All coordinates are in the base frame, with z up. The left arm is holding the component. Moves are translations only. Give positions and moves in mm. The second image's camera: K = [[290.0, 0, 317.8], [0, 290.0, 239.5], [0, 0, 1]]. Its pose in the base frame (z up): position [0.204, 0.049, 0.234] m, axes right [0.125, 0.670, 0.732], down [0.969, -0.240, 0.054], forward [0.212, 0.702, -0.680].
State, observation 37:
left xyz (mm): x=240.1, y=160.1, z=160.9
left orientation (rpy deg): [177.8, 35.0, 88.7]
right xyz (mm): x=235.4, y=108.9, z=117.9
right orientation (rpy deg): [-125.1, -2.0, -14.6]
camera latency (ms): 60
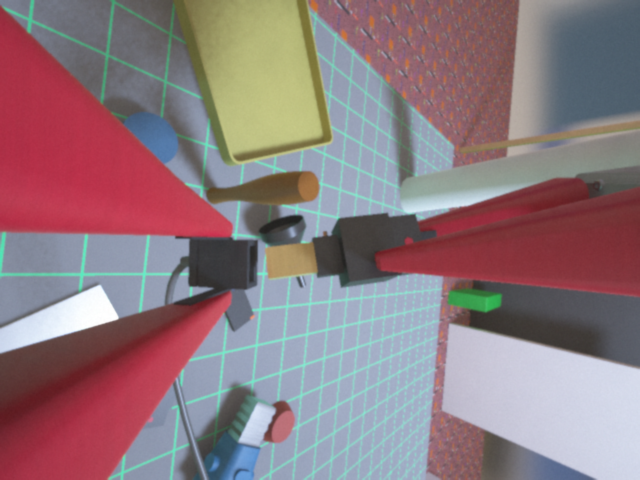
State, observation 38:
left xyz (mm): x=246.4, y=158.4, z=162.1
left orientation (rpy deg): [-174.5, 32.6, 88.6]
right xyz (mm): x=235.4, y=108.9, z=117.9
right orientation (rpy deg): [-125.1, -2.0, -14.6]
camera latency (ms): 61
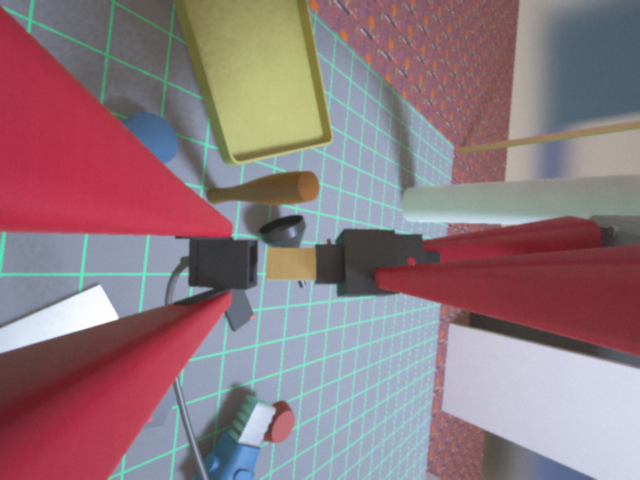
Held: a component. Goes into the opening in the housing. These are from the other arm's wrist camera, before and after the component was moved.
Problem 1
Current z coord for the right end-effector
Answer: 117.9
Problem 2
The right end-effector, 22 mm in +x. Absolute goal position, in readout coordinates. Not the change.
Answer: x=257.4, y=108.9, z=117.9
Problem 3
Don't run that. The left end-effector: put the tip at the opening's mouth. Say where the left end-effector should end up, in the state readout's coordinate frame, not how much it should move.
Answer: x=245.8, y=154.8, z=156.9
